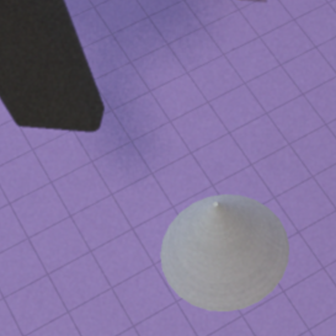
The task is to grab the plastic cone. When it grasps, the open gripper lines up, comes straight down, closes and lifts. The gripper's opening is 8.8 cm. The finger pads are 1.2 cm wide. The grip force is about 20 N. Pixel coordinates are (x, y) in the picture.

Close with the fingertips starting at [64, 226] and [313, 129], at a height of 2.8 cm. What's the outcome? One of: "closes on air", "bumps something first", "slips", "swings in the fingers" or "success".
closes on air
